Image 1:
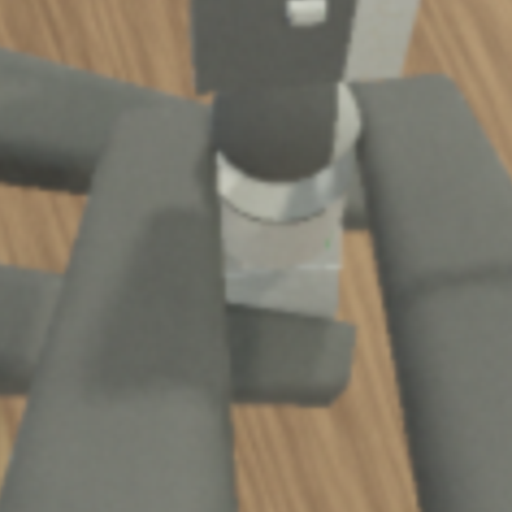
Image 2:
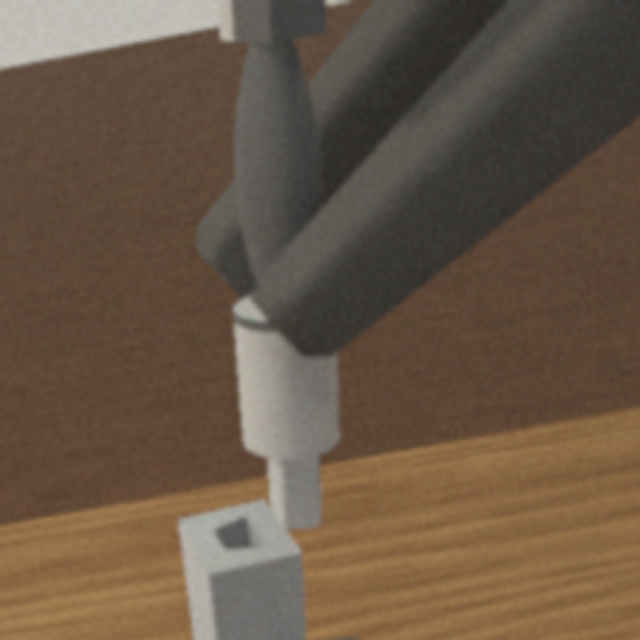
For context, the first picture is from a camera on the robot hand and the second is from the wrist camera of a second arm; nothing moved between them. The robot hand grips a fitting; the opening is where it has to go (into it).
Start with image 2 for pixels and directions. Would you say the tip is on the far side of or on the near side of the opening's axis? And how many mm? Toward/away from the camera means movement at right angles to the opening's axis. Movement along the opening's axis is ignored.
Far side, 1 mm

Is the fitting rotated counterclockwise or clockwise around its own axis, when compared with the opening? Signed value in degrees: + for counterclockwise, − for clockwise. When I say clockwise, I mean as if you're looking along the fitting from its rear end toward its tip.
1

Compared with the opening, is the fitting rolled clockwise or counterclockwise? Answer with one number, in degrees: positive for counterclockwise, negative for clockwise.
1

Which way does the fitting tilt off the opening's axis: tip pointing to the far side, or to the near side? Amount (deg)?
Near side, 3 degrees

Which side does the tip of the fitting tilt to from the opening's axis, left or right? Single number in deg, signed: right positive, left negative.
-1
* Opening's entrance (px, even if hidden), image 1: (268, 187)
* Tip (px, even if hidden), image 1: (273, 248)
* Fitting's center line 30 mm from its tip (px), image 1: (291, 77)
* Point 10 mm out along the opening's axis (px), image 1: (265, 133)
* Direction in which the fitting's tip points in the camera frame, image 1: [0.09, 0.34, 0.94]
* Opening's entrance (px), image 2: (237, 535)
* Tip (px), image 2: (294, 518)
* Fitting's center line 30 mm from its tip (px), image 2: (273, 86)
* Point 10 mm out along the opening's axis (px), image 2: (226, 415)
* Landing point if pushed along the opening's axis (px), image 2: (295, 522)
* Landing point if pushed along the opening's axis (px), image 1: (273, 250)
